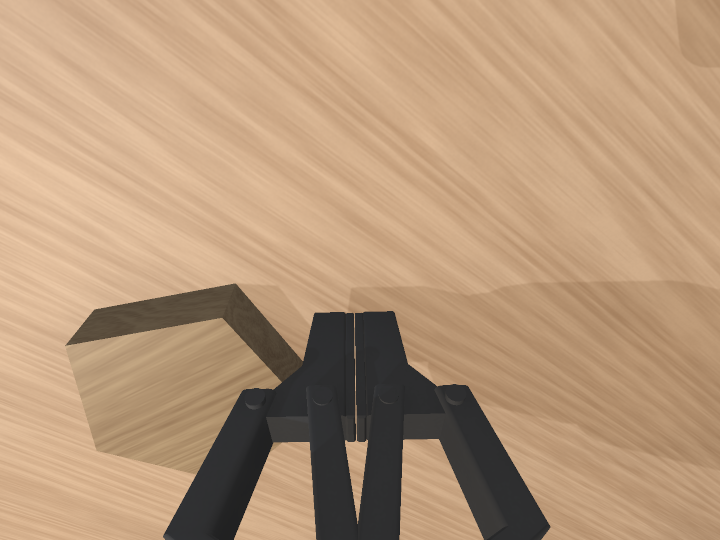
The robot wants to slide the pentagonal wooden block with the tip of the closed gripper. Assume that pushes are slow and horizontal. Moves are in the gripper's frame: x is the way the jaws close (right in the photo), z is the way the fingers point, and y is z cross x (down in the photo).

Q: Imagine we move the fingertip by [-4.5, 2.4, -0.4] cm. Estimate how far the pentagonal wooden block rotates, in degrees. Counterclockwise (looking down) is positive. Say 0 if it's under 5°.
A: 0
